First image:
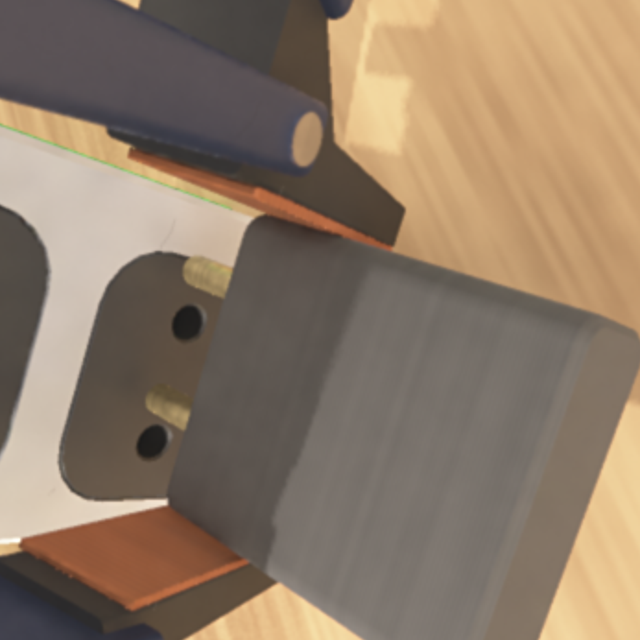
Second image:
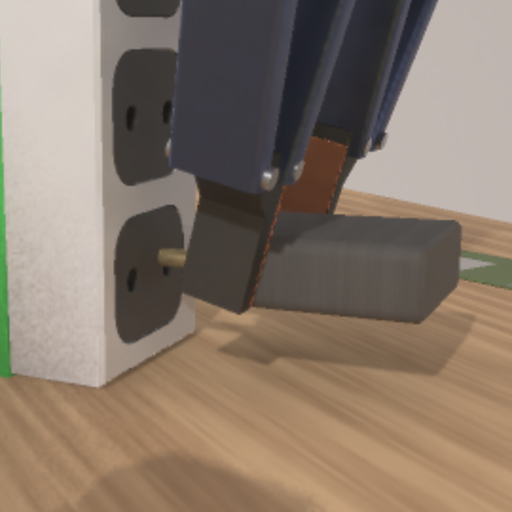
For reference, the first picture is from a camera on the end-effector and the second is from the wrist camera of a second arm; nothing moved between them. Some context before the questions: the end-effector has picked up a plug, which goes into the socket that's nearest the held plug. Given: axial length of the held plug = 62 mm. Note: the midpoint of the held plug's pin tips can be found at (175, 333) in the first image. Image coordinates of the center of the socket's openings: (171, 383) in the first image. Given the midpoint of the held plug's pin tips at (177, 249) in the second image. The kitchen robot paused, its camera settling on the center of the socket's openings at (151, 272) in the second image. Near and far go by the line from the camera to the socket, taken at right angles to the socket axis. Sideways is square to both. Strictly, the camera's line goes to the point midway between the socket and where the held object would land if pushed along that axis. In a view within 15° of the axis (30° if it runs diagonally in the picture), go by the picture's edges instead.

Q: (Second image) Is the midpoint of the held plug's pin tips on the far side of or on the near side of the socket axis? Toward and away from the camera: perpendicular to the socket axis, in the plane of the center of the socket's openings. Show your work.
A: The second image: tip at (177, 249), socket at (151, 272)
The first image: tip at (175, 333), socket at (171, 383)
Let g be the gap along the axis, d the offset away from the second image's camera, and s the offset downward in the second image
s ≈ -6.1 mm
In the second image it looks 5.7 mm out along the axis: 0.9 g + 0.43 d + 0.01 s = 5.7
In the first image it looks -6.4 mm across the axis (down is positive): -1.0 d - 0.09 s = -6.4
Solving: g = 3.1 mm, d = 6.9 mm
So: far side
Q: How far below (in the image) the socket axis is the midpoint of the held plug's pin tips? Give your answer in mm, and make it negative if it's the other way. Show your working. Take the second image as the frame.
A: Tip at (177, 249), socket at (151, 272)
Gap along the axis ≈ 3.1 mm
Pushed straight in, it lands at (165, 248)
Its miss has a component of 24.9 px toward the top of the picture
Scale that way ≈ 4.08 px/mm
Offset = 24.9 / 4.08 = 6.1 mm
So: -6.1
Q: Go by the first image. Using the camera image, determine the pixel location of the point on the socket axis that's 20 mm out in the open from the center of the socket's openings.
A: (259, 431)
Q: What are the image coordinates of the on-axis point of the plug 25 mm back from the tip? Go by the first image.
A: (296, 391)
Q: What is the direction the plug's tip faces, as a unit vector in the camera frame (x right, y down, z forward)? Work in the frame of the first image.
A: [-0.77, -0.33, 0.55]
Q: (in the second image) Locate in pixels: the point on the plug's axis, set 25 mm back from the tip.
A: (275, 257)
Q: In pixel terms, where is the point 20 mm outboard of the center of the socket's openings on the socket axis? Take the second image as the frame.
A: (229, 280)
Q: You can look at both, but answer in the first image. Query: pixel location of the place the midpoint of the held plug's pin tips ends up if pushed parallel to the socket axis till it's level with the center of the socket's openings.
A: (162, 327)
